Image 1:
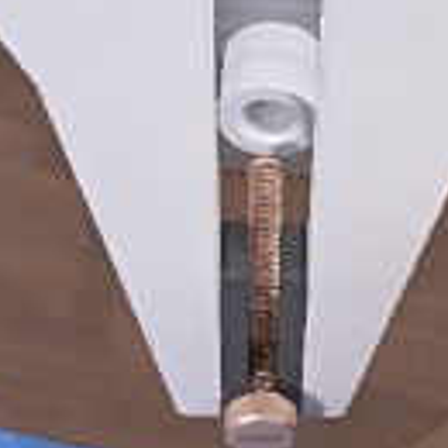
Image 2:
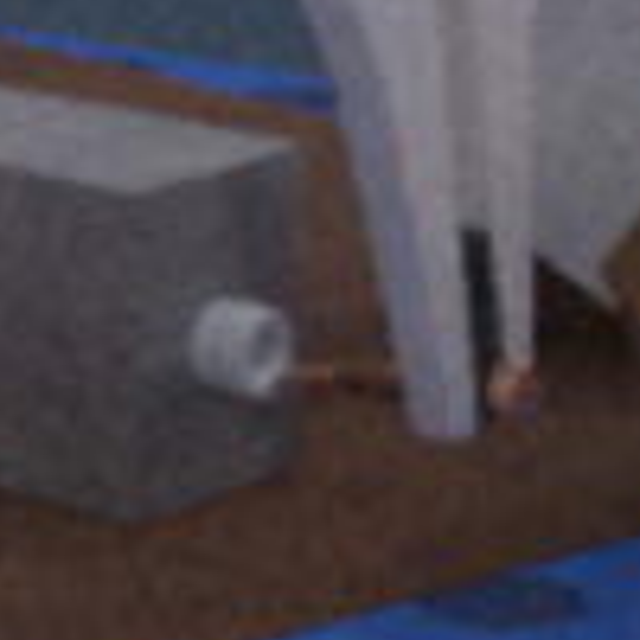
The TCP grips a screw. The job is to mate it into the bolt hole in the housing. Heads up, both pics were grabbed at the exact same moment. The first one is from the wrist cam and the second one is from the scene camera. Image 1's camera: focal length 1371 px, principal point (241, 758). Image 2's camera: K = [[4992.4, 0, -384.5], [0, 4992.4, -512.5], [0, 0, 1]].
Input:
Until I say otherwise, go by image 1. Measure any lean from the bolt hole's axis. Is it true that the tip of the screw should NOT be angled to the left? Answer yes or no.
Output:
yes
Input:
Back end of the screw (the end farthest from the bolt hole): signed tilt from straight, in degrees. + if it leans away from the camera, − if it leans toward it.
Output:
-7.6°
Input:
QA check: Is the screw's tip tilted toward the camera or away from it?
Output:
The tip is tilted 7.6° away from the camera.
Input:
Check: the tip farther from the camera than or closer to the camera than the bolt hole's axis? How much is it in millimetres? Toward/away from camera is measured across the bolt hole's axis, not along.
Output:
Farther, 1.9 mm
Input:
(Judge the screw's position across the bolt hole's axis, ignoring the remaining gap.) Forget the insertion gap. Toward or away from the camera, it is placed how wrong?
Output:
Too far away from the camera
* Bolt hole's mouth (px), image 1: (269, 123)
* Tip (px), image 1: (265, 168)
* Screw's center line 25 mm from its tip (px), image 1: (261, 424)
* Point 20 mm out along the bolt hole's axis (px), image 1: (247, 341)
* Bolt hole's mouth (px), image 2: (268, 354)
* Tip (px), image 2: (292, 378)
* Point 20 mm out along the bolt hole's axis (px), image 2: (436, 392)
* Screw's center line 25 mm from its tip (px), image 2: (515, 390)
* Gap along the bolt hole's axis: 3.0 mm
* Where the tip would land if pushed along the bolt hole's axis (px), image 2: (267, 372)
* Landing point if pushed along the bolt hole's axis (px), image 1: (268, 137)
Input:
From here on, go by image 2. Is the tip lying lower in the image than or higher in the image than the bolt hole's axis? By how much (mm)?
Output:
Lower, 1.8 mm
